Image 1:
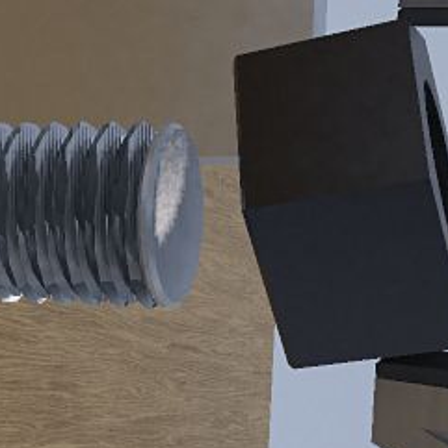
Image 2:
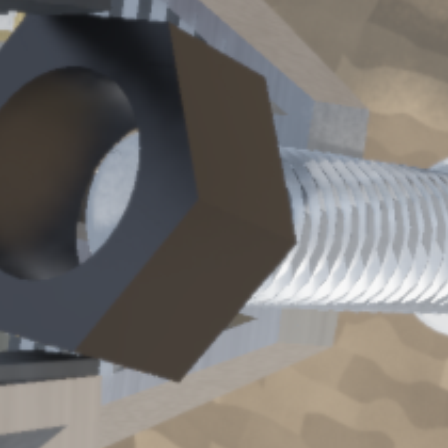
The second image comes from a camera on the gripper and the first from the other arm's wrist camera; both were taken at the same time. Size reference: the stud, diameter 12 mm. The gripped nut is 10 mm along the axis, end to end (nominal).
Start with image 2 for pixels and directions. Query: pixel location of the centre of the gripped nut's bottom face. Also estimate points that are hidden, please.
[156, 216]
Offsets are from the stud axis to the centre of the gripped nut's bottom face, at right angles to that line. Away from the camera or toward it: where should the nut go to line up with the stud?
Away from it
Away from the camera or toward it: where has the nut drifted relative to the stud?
Toward it
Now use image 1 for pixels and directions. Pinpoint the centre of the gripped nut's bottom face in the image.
[276, 212]
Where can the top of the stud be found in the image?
[179, 215]
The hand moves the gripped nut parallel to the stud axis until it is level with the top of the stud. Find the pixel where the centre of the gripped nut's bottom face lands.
[203, 210]
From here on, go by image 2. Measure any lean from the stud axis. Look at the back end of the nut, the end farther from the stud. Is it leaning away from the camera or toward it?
Toward it
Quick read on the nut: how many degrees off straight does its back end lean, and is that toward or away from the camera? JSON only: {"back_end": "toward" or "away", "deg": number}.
{"back_end": "toward", "deg": 3}
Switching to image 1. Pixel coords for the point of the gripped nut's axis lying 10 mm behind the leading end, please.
[443, 183]
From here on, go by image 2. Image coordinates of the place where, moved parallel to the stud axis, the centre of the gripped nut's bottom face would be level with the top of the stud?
[205, 221]
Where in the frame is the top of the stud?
[144, 214]
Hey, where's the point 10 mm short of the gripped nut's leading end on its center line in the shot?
[52, 172]
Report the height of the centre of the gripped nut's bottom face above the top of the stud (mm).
4.7
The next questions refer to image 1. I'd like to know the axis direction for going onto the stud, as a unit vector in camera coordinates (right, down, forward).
[-0.88, -0.02, 0.48]
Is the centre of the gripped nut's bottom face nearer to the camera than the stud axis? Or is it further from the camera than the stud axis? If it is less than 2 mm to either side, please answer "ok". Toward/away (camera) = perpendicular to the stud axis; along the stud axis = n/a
Further
